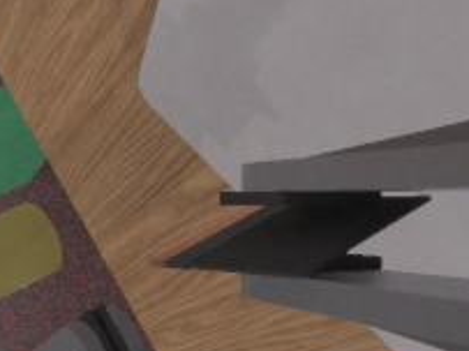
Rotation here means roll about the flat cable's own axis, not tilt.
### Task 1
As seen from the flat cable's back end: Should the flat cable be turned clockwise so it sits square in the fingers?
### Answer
Yes
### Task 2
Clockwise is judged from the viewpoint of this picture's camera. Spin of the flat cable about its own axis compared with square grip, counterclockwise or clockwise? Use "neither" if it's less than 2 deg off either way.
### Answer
Counterclockwise
